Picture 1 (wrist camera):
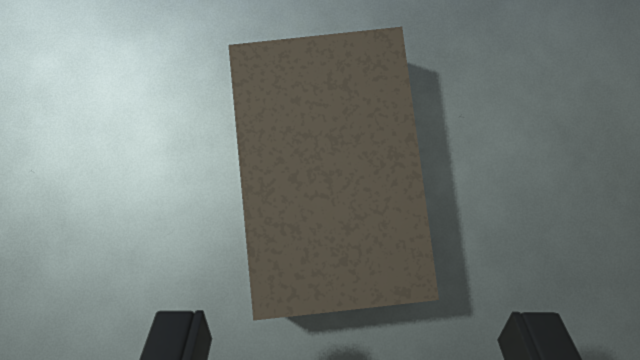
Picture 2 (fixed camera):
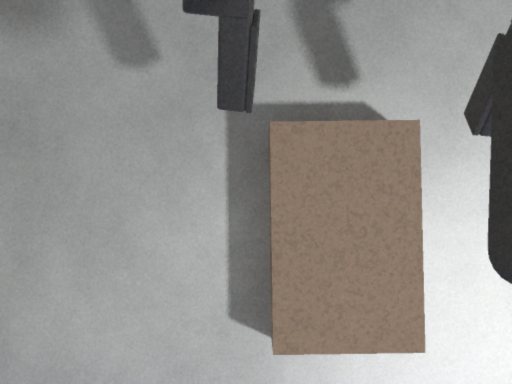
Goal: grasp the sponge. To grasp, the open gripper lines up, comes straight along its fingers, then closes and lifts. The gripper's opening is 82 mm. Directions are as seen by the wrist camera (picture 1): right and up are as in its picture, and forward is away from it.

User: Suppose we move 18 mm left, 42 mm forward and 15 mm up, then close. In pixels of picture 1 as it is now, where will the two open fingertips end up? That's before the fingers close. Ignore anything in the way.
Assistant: [192, 246] and [407, 247]

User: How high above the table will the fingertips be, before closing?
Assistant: 25 mm

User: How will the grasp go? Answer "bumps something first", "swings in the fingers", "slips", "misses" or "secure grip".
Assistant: bumps something first
